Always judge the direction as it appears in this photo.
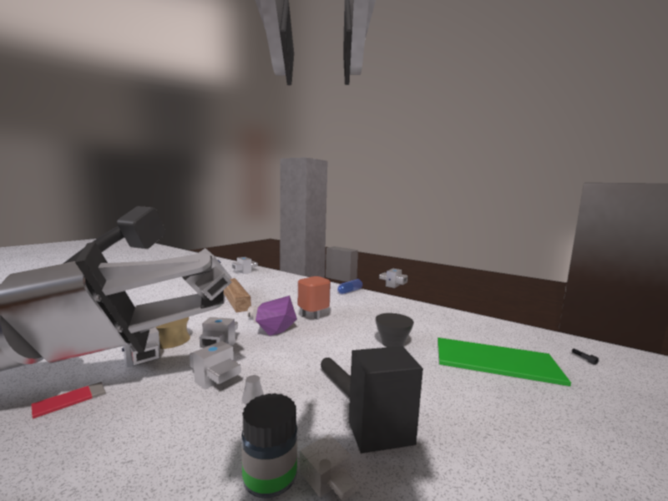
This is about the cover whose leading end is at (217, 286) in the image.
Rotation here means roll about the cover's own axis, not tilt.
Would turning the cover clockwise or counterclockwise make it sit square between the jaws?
clockwise
